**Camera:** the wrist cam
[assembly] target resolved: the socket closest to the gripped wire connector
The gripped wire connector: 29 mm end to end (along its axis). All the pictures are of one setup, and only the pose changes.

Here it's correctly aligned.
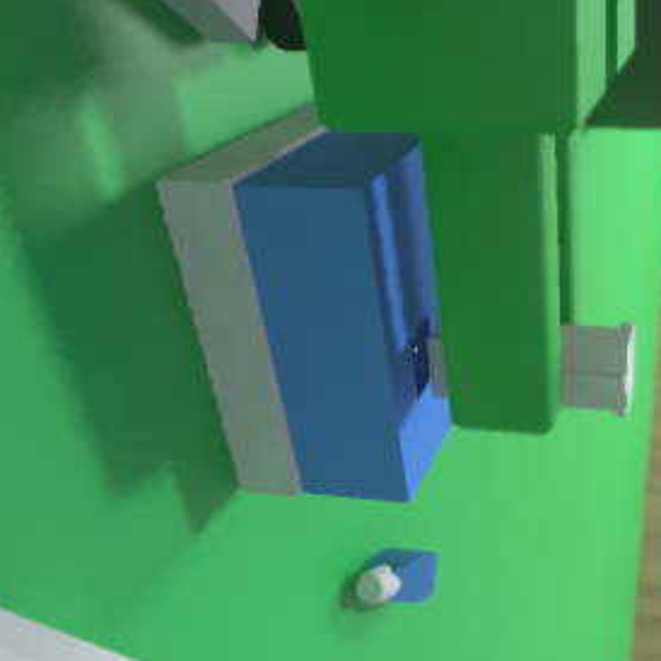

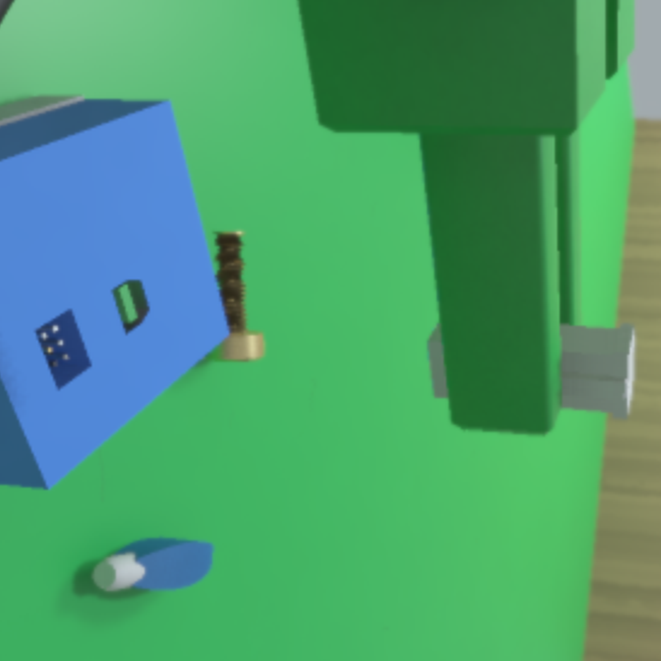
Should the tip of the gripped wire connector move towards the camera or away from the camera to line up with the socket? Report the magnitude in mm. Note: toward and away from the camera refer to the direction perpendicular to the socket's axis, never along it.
Towards, 3.6 mm
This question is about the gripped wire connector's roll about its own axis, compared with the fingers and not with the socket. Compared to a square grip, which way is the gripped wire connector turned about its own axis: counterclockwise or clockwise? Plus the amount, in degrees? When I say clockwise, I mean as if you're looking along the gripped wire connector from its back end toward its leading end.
Counterclockwise, 3°
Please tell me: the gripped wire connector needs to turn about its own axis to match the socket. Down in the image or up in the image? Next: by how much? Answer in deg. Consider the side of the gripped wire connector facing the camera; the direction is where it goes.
Up, 3°
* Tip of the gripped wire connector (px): [436, 356]
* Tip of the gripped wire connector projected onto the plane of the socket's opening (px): [81, 332]

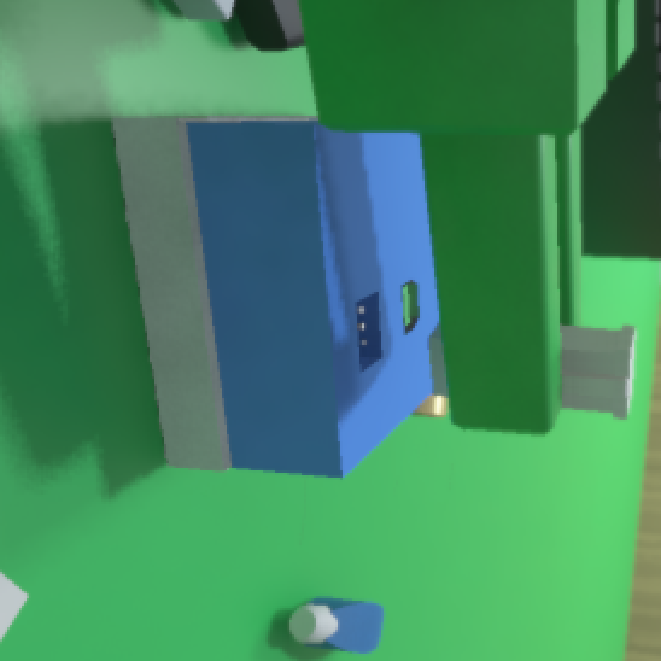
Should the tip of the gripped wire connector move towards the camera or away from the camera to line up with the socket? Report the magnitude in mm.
Towards, 2.9 mm
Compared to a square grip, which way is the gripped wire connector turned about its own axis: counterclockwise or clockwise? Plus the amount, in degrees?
0°
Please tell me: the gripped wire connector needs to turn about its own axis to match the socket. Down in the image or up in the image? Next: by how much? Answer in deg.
Up, 12°
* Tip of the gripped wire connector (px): [437, 355]
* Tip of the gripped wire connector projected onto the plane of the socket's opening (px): [376, 351]

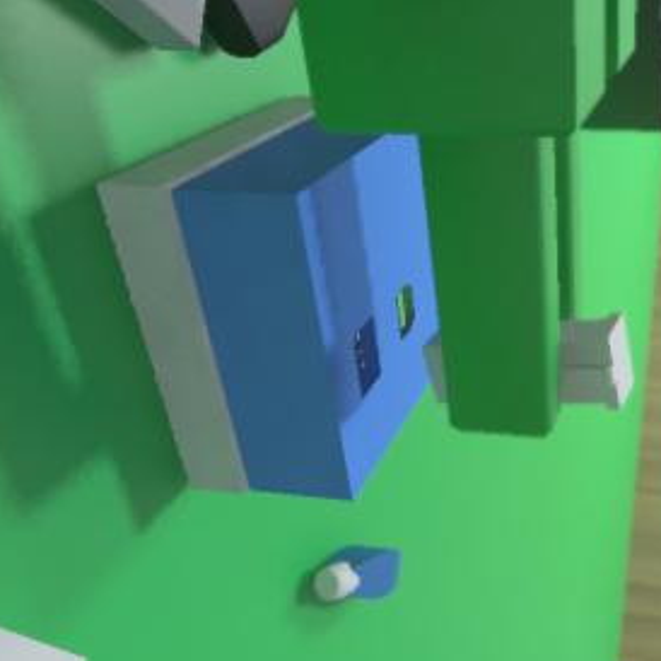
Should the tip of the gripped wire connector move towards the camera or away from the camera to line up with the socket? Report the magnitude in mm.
Towards, 1.3 mm
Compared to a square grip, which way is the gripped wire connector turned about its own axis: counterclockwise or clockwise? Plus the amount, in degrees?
Clockwise, 1°
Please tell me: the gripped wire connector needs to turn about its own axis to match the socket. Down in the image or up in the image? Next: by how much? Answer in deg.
0°
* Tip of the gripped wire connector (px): [438, 364]
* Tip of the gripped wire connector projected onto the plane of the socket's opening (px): [370, 359]
